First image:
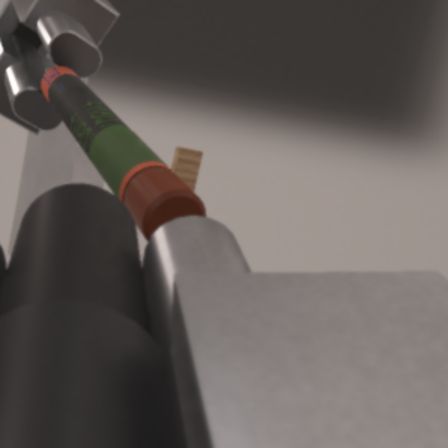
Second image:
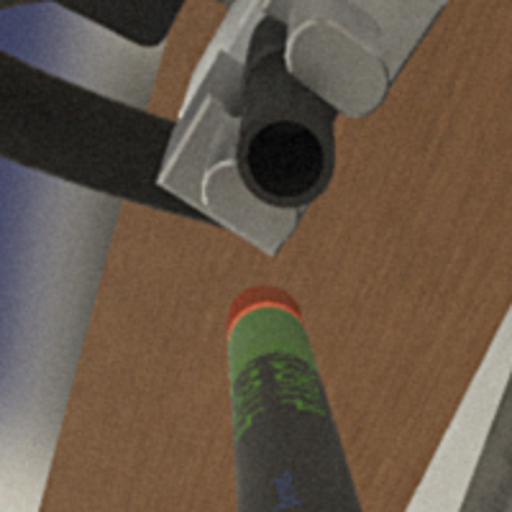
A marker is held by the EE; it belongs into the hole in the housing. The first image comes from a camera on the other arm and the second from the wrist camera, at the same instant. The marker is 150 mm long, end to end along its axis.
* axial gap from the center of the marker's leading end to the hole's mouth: 26 mm
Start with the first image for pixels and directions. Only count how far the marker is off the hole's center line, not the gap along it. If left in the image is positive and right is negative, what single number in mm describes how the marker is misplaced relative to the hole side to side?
-17 mm
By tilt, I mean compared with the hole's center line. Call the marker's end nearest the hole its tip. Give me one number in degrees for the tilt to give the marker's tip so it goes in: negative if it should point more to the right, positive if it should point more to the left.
+13°
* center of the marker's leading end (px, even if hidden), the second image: (264, 321)
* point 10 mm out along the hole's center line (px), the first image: (79, 216)
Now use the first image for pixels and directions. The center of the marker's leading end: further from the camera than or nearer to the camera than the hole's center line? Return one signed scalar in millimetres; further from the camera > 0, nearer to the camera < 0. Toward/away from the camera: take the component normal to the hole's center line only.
10
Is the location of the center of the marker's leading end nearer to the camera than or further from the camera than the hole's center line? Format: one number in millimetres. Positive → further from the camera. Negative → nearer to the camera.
10
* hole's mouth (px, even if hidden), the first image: (78, 239)
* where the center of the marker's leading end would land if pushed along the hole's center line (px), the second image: (269, 260)
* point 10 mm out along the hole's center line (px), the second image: (284, 179)
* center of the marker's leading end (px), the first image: (176, 223)
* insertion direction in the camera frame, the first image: [-0.02, 0.39, -0.92]
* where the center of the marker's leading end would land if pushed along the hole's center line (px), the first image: (193, 284)
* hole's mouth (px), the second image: (285, 159)
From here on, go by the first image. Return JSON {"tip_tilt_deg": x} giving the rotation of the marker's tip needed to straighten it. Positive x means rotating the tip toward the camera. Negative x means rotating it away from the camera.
{"tip_tilt_deg": 5}
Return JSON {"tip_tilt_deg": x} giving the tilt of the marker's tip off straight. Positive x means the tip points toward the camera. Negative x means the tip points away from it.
{"tip_tilt_deg": -5}
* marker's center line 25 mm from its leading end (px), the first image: (138, 178)
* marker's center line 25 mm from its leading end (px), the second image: (271, 359)
